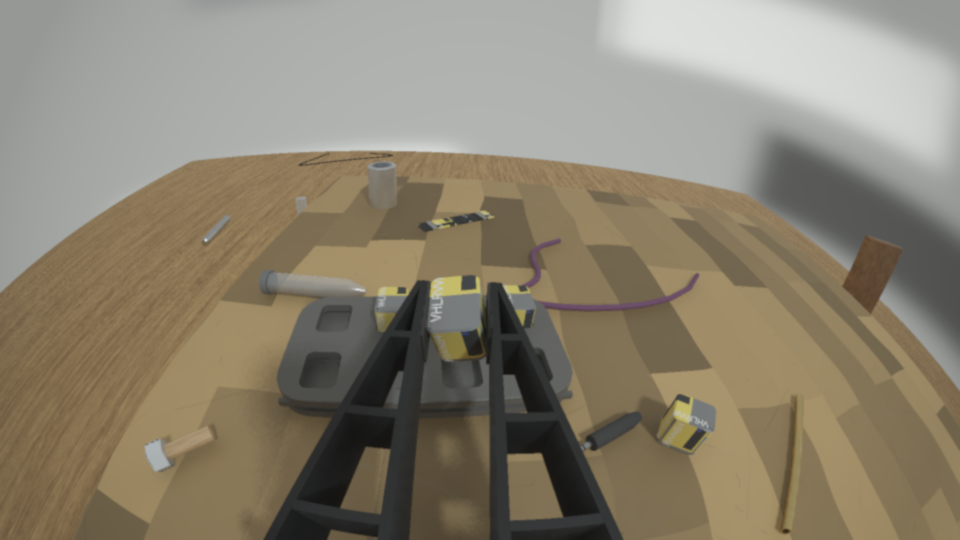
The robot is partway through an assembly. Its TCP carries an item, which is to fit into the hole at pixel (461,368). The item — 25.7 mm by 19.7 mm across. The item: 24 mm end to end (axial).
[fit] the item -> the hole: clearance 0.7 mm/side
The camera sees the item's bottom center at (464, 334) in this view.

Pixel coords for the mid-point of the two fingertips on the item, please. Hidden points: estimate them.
(459, 296)
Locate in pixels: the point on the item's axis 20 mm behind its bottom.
(455, 307)
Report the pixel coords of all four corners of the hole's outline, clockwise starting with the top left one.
(440, 351), (477, 350), (484, 386), (443, 388)
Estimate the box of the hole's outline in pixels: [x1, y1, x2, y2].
[440, 350, 484, 388]
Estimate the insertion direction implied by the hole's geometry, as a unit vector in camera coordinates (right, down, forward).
[-0.07, 0.85, 0.53]
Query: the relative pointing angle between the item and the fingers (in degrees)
82°
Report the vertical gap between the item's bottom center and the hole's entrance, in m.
0.042 m
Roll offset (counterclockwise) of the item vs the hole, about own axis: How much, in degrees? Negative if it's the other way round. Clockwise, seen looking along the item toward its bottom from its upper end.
-7
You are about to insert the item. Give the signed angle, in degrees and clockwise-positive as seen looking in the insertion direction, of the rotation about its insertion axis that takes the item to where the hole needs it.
-7°
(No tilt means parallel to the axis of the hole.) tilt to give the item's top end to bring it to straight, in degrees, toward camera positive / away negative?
-17°
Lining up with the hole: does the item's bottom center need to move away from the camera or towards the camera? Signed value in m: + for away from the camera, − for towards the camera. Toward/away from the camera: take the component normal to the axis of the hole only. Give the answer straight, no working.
0.020
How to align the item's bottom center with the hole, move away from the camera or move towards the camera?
Away
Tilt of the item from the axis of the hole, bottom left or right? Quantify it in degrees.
Right, 12°
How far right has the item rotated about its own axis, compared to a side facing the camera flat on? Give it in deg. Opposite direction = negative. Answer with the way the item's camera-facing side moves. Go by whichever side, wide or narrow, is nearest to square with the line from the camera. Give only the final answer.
-16
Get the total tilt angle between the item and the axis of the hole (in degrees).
20°
